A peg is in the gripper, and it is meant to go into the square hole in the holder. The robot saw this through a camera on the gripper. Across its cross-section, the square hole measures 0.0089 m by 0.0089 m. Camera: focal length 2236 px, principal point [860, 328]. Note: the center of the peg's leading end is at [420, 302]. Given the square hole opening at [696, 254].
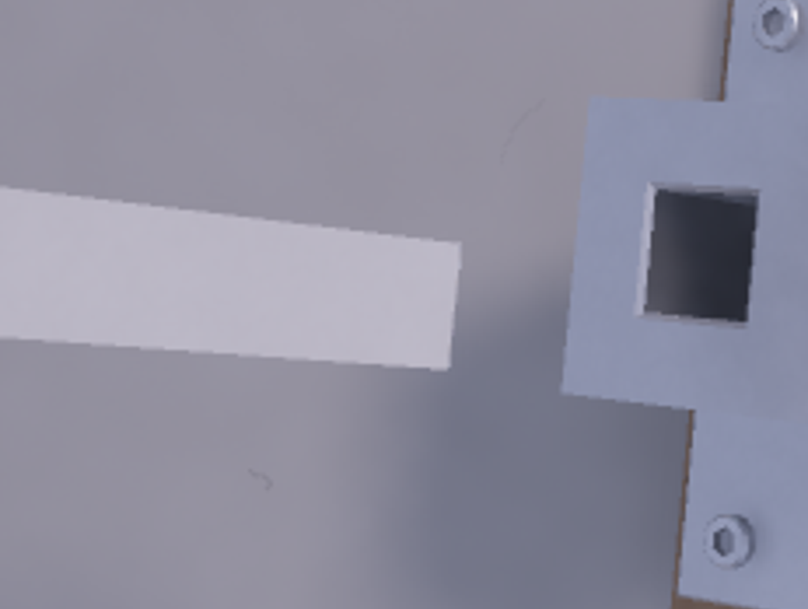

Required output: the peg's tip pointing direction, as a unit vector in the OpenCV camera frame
[0.68, 0.07, 0.73]
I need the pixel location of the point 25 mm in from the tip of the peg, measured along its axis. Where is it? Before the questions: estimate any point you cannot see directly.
[45, 266]
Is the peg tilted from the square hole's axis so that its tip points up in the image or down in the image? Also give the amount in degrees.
0 deg
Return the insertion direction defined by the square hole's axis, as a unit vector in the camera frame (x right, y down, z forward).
[0.52, 0.05, 0.85]
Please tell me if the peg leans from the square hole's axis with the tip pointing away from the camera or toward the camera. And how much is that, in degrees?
toward, 12 deg
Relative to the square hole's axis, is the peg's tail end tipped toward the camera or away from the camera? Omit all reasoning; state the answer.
away
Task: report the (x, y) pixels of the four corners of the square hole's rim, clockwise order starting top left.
[651, 188], [754, 194], [742, 322], [639, 312]
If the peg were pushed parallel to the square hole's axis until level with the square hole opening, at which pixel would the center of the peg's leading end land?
[634, 320]
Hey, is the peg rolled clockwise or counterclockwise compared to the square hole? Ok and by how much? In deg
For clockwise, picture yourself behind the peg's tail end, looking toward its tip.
0 deg
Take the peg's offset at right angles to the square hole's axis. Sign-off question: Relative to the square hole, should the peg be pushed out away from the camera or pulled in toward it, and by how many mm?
In toward the camera, 5 mm
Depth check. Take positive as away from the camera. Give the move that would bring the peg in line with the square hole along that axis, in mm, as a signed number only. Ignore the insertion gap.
-5
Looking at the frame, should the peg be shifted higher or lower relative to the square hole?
Higher
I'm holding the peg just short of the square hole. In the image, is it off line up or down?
down
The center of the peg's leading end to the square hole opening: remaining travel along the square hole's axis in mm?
22 mm
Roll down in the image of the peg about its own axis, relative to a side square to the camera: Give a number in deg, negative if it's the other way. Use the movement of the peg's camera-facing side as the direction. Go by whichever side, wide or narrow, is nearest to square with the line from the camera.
0
